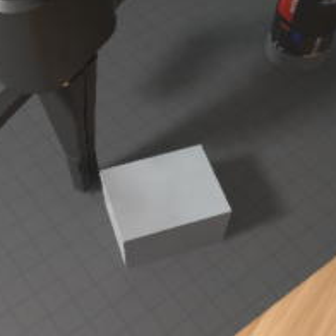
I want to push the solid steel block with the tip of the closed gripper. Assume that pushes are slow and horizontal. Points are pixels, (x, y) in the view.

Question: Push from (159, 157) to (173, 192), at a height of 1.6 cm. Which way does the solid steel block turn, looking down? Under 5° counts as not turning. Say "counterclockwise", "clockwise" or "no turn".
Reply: clockwise
